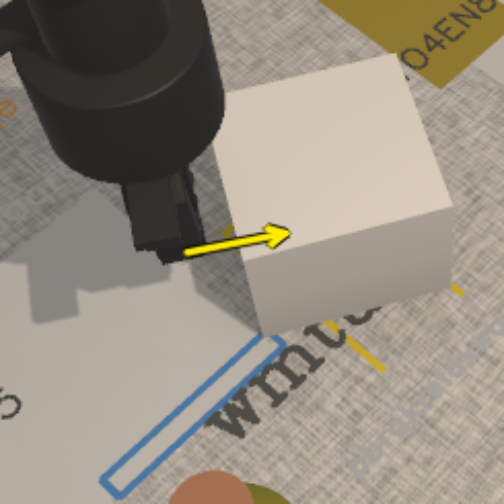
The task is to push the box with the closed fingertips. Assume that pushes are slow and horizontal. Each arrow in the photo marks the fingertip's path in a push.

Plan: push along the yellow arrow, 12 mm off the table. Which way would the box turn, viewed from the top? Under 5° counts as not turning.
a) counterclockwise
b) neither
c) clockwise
b
